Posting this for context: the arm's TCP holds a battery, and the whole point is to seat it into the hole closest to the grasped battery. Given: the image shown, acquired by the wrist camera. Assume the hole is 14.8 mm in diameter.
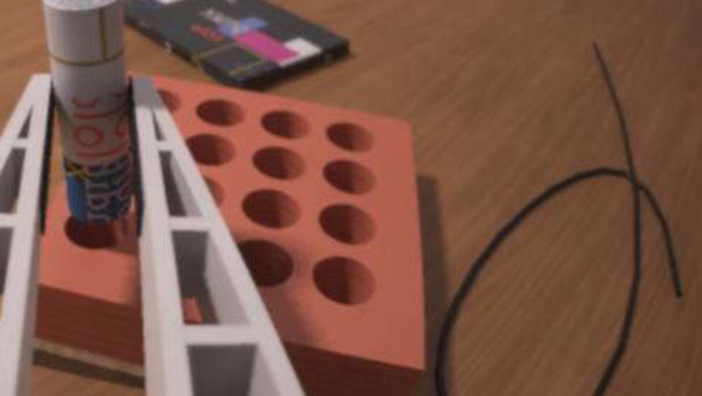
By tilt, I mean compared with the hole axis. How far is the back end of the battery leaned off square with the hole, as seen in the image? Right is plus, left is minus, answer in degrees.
-2.9°
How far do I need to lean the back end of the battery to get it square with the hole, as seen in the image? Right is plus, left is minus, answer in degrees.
2.9°
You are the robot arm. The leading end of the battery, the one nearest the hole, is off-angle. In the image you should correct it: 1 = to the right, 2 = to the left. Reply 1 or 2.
2
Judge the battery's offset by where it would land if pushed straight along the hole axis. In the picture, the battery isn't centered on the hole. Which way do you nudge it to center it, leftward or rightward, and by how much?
Leftward, 0.8 mm
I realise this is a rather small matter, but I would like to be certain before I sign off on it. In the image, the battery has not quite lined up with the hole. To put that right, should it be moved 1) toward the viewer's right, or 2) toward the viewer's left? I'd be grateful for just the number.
2
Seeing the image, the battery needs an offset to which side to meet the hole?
The left
